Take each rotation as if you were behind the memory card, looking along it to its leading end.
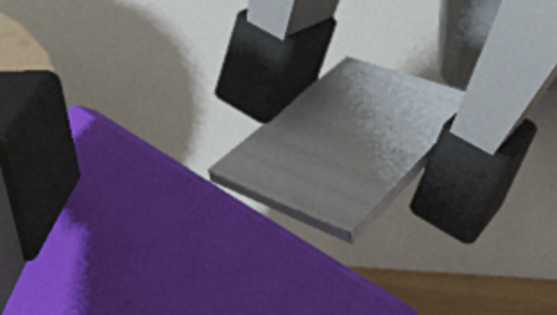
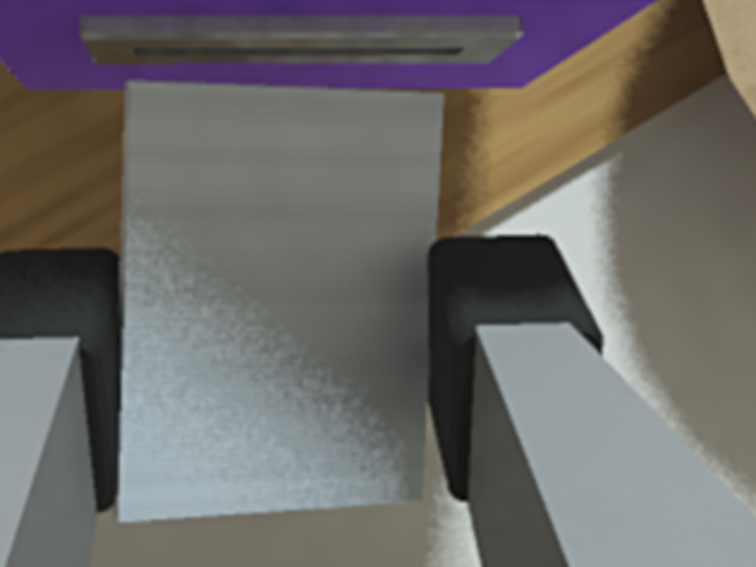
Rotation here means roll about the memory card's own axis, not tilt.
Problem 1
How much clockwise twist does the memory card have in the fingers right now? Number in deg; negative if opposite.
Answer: +17.5
